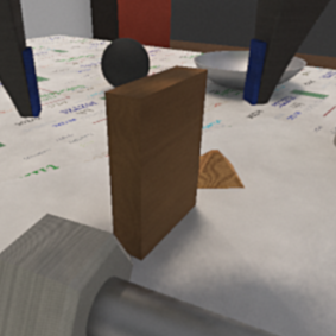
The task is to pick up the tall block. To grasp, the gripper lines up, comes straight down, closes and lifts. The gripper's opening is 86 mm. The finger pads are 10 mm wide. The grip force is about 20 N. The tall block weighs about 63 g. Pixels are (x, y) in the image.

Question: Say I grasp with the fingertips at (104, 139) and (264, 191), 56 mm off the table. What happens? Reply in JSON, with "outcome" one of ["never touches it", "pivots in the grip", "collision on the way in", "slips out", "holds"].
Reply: {"outcome": "holds"}
